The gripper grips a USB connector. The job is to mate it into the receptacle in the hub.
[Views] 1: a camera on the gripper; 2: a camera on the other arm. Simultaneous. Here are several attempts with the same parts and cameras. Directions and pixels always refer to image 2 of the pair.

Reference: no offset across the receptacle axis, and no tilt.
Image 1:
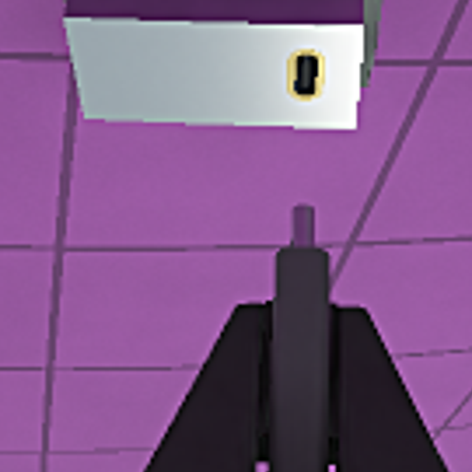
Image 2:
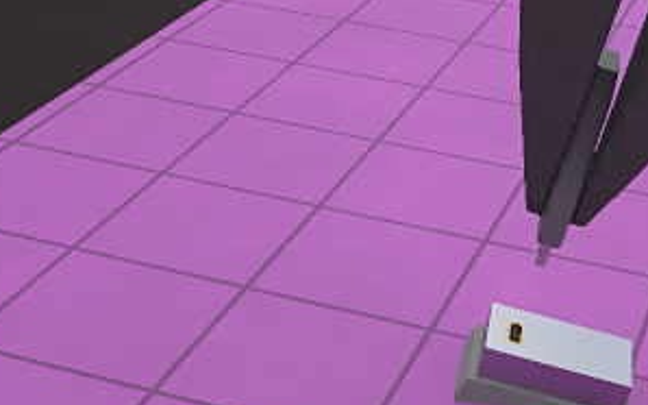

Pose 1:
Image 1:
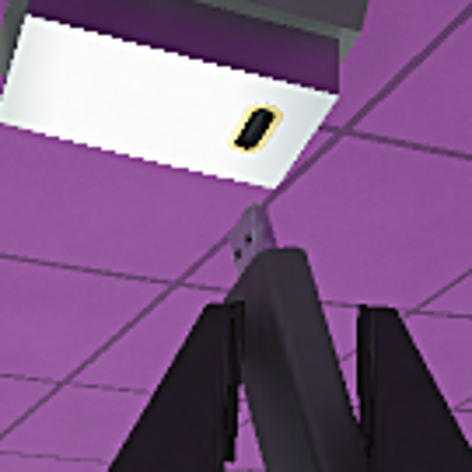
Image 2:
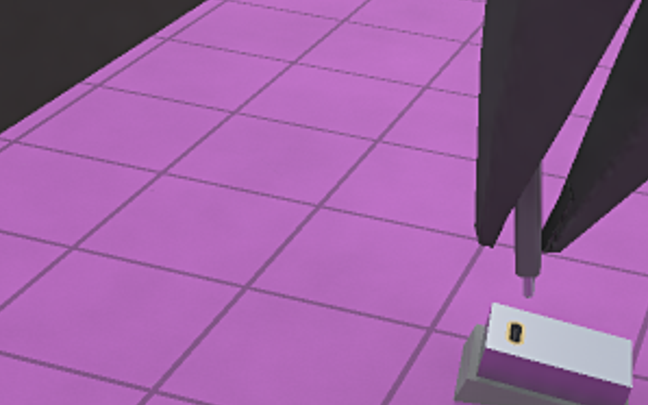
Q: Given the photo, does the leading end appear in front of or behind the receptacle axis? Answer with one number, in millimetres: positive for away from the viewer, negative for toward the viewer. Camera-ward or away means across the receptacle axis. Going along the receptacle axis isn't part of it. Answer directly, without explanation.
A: +1.5
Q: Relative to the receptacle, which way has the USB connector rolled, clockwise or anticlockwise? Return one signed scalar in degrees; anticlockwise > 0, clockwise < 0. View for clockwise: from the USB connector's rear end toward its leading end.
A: +1
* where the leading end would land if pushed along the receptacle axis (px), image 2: (515, 329)

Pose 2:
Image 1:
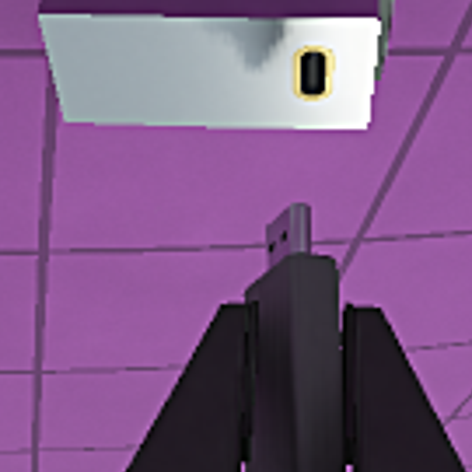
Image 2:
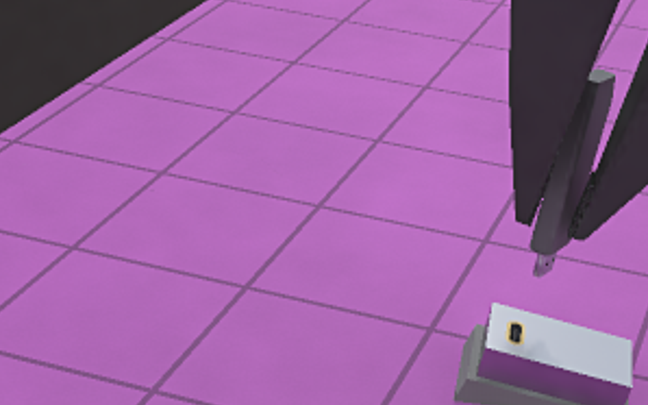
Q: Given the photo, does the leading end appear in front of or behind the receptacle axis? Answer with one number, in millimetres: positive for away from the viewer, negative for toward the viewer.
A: +11.0
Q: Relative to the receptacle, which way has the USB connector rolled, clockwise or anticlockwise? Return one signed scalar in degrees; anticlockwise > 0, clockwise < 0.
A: -23
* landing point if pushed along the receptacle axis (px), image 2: (528, 312)

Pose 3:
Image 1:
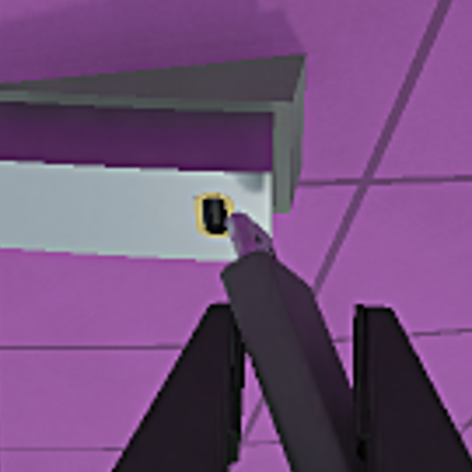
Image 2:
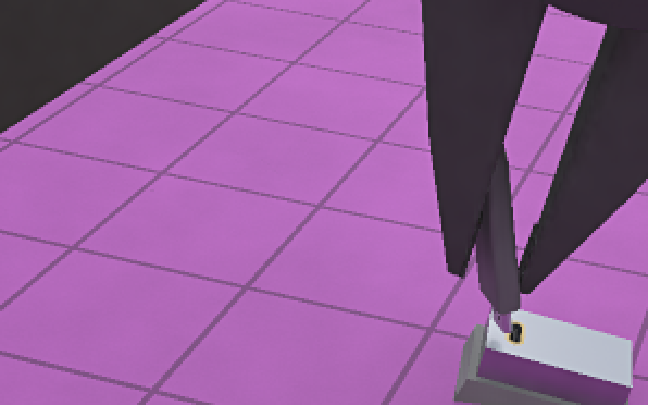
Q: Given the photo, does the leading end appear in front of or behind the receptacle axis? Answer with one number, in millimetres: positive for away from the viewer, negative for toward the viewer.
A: -4.9
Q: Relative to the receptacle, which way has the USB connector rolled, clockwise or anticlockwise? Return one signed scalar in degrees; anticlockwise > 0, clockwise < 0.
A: +25
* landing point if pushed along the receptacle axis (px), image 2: (498, 338)

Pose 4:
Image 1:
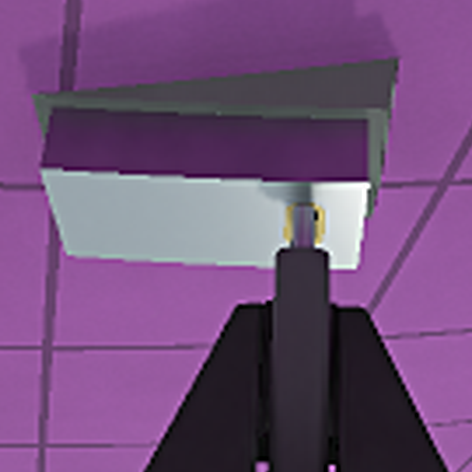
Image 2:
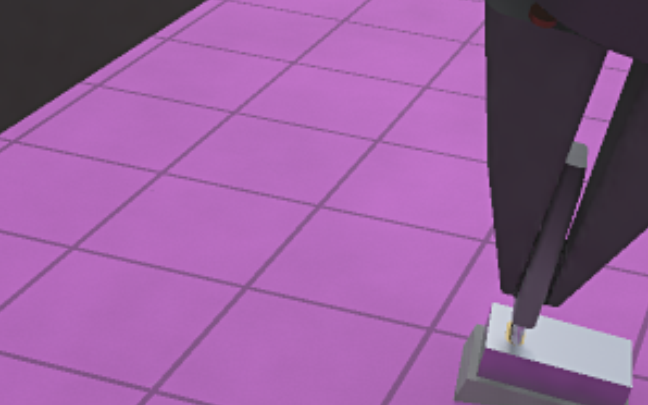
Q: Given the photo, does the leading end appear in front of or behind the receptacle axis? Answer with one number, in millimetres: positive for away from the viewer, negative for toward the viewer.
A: -1.8
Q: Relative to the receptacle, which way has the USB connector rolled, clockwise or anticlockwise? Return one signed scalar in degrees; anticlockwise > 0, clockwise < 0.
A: 0
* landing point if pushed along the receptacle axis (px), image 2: (515, 337)
